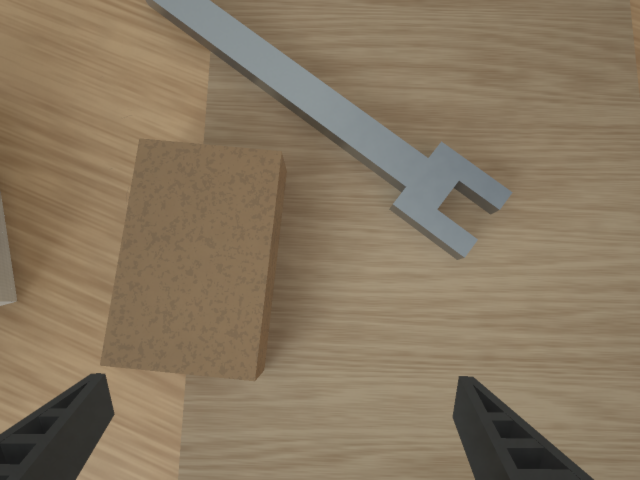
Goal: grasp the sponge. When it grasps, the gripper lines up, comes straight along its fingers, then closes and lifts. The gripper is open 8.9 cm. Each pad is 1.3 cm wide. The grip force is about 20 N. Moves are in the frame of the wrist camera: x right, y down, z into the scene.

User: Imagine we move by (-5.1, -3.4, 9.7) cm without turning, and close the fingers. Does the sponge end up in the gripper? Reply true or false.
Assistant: true

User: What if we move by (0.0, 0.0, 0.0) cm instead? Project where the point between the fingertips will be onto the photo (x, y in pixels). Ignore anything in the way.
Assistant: (282, 396)
